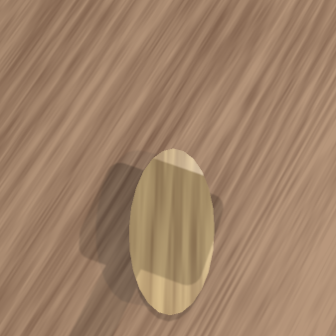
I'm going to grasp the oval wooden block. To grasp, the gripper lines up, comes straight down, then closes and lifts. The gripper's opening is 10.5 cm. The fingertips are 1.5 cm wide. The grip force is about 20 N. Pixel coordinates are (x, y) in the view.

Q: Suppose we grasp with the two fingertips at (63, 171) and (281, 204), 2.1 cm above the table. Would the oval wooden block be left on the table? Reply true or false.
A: true
